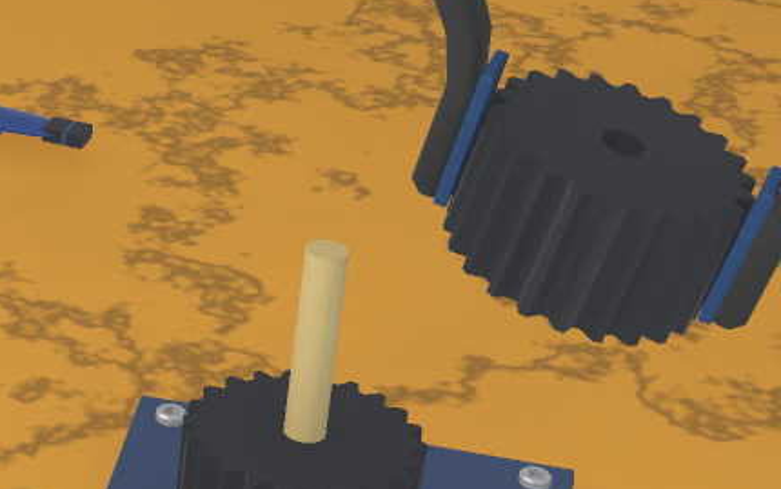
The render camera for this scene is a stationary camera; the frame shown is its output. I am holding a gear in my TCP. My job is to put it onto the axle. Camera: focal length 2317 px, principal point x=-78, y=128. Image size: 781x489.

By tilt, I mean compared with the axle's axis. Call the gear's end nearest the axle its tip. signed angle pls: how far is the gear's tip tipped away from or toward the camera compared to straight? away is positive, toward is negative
+5°
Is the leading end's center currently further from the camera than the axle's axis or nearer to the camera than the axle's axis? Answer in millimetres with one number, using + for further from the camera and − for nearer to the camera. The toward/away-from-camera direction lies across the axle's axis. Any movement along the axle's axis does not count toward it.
-4
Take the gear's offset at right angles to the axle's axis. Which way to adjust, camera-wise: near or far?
Far.
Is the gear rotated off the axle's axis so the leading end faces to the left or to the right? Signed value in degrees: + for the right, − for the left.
-12
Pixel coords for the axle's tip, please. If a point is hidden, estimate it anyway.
x=327, y=249
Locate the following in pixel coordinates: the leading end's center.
x=569, y=262
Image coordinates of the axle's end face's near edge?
x=324, y=258
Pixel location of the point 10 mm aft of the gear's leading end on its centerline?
x=598, y=197
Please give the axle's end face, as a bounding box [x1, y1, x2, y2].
[305, 239, 349, 259]
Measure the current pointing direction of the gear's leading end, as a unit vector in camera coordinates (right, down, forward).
[-0.21, 0.82, 0.53]
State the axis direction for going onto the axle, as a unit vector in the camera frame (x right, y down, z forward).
[-0.04, 0.91, 0.41]
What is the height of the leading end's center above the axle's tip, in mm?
5
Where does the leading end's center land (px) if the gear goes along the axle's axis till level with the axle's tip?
x=563, y=299
